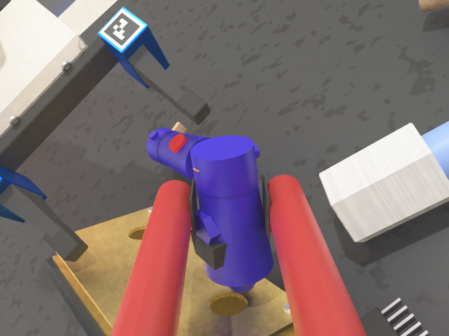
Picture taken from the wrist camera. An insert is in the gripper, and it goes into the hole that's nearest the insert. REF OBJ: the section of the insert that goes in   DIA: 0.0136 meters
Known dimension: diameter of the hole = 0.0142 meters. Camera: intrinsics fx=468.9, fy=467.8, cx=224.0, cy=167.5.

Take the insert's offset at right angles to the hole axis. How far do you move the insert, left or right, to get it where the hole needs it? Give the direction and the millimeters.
6 mm left
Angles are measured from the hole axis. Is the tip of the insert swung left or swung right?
It's swung right.
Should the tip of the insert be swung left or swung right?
It should be swung left.
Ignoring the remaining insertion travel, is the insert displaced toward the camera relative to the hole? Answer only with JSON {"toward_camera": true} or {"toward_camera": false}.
{"toward_camera": false}
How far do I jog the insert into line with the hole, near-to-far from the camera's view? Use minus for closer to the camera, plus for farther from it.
-7 mm
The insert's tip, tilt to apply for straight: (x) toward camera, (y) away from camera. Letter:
x
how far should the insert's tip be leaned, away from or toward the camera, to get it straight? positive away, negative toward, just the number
-4°
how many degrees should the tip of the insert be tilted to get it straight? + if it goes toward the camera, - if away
+4°
